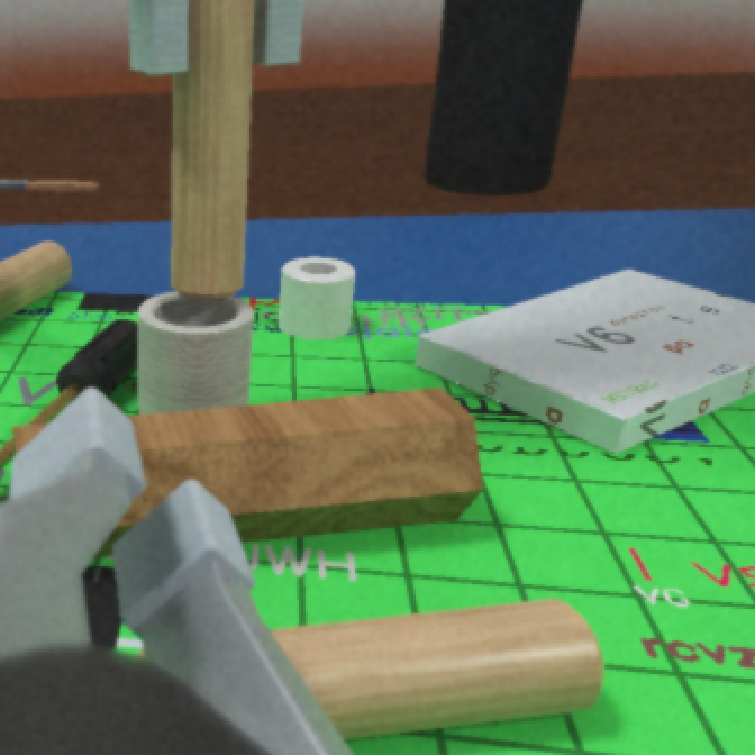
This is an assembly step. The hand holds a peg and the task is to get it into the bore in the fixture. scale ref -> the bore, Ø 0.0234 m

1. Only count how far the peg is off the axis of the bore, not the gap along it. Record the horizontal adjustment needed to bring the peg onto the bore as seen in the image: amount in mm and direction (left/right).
3 mm left

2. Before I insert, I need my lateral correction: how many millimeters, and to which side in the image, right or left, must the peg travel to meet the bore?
3 mm, left

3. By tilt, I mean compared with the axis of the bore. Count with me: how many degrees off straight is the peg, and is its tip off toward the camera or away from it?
5 degrees, toward the camera.

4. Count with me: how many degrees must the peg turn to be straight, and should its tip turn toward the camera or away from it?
5 degrees, away from the camera.

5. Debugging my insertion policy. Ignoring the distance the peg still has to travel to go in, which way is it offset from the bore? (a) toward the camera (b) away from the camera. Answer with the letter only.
b

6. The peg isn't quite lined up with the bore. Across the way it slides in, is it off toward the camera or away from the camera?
away

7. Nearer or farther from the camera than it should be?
farther
